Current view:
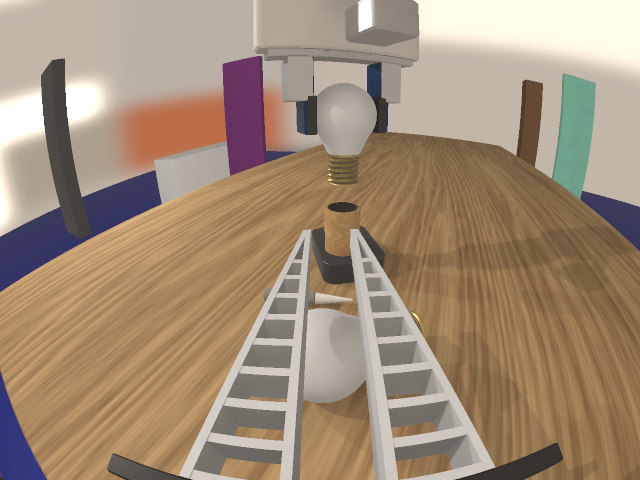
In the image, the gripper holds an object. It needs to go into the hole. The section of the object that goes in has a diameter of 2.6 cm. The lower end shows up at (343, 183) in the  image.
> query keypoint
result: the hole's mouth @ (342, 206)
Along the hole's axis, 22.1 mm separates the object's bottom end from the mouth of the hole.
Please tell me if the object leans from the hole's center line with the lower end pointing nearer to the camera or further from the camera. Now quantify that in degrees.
0°
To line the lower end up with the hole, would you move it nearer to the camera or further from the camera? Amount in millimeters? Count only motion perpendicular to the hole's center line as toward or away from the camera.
Can't tell exactly from this view: somewhere between 7.0 mm nearer and 5.0 mm further. I'd look again from closer, or from another side.
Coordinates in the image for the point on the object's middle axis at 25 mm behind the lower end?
(343, 154)
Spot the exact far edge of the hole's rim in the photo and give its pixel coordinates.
(342, 201)
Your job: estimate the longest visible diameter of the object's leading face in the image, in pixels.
28
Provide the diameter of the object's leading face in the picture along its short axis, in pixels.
7
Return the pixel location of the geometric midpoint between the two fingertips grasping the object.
(342, 132)
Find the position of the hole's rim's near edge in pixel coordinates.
(342, 212)
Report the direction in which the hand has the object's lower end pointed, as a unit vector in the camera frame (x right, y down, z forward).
[0.01, 0.90, 0.43]
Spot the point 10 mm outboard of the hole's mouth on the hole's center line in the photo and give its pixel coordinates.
(342, 196)
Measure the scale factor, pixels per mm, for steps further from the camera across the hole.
0.4
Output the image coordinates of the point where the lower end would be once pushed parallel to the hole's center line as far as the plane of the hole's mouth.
(343, 207)
